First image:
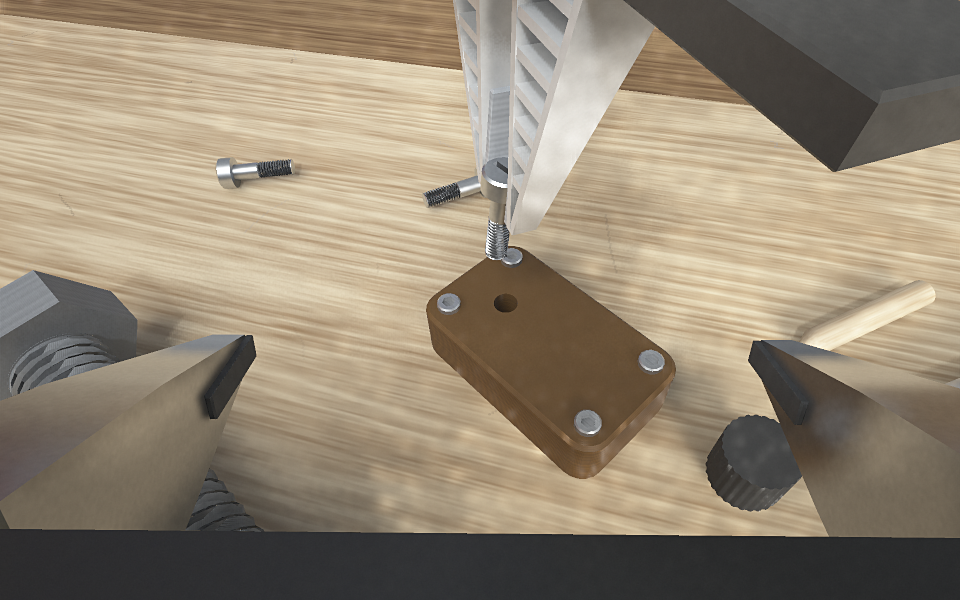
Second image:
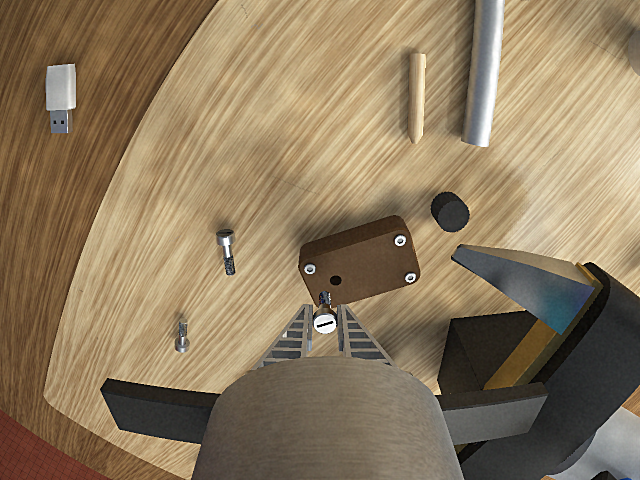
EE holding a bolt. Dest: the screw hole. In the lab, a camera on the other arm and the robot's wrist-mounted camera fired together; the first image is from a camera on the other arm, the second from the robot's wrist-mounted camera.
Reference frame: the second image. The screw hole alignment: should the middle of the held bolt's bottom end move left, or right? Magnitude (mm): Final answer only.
right, 5 mm
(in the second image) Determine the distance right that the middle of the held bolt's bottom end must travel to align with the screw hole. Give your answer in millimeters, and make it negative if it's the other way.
5
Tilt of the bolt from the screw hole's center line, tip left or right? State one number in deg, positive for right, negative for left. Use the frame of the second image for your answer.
0
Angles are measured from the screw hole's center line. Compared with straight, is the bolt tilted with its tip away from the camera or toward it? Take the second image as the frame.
It's tilted with its tip away from the camera.
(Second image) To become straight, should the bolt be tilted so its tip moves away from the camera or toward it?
It should be tilted so its tip moves toward the camera.
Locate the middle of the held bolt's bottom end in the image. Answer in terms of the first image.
(495, 252)
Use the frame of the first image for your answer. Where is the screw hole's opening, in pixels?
(505, 303)
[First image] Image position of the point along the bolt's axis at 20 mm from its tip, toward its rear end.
(505, 180)
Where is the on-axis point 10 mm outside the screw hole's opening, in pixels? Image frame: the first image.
(505, 275)
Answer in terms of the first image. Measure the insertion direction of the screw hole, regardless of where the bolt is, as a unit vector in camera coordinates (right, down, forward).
[0.04, 0.62, 0.79]
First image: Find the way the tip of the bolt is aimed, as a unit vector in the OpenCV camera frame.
[-0.07, 0.65, 0.76]
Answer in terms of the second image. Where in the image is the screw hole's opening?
(335, 280)
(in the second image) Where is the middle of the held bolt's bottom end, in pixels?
(324, 295)
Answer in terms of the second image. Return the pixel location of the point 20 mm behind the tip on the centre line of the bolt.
(324, 320)
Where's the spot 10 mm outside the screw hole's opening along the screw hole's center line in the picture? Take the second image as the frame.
(336, 293)
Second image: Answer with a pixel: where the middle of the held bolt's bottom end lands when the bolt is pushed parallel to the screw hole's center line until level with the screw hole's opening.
(324, 280)
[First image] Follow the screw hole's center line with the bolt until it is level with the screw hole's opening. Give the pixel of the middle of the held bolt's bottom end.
(496, 287)
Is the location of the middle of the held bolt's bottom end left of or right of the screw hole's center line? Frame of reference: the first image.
left
